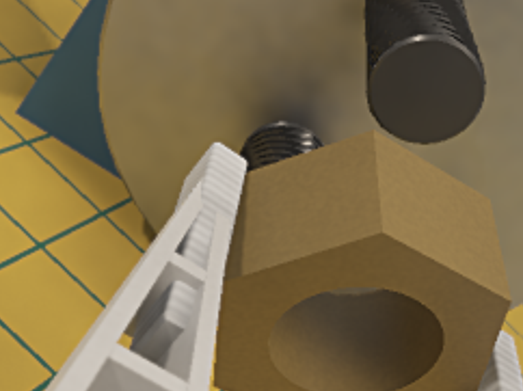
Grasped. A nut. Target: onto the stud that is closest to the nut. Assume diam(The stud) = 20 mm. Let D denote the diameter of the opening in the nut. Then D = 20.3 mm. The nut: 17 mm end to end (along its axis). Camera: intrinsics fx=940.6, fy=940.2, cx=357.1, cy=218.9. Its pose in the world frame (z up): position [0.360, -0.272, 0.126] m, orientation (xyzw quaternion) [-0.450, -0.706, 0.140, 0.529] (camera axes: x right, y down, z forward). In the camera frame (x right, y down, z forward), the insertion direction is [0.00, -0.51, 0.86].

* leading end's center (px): (350, 241)
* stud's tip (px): (426, 92)
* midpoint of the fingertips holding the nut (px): (357, 262)
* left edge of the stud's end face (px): (371, 97)
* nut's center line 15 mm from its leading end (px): (355, 332)
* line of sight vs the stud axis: 23°
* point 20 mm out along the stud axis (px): (435, 147)
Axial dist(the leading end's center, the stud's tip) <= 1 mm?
no
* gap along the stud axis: 40.0 mm
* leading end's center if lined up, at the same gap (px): (446, 218)
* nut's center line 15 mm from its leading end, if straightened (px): (350, 310)
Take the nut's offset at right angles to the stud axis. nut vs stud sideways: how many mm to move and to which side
12.3 mm, right
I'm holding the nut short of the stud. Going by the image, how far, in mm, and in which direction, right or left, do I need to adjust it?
12.3 mm, right
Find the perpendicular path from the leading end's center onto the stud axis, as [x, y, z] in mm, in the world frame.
[-0.3, 7.4, 10.1]
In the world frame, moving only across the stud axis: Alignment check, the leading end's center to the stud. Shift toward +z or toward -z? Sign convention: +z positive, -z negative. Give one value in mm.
10.1
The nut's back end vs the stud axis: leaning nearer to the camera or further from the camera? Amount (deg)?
further, 13°
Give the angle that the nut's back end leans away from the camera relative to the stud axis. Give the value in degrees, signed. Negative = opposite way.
13
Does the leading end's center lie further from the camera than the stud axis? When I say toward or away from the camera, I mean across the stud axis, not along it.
yes
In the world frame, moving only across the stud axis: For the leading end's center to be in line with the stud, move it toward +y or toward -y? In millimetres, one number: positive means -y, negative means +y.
-7.4
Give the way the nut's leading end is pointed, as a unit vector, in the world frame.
[-0.96, -0.22, 0.15]
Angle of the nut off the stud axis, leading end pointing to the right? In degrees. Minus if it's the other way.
-1
